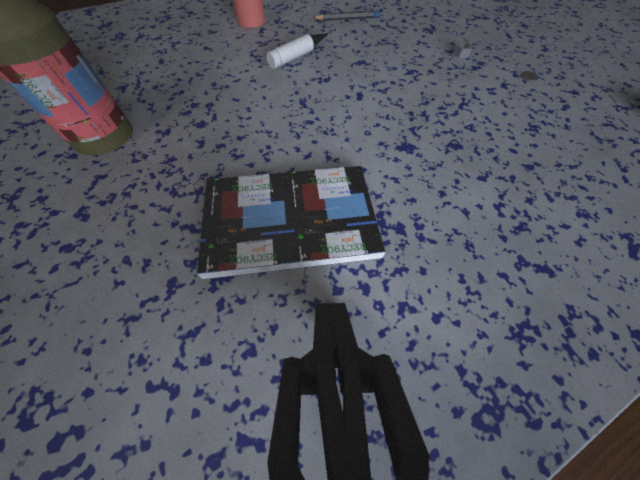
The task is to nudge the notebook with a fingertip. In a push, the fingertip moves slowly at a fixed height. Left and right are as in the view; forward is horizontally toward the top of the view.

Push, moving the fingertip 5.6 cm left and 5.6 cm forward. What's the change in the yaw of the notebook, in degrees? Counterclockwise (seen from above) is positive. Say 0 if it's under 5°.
-24

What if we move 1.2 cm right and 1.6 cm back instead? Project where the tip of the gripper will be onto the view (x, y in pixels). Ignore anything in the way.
[349, 339]

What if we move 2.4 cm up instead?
[332, 302]
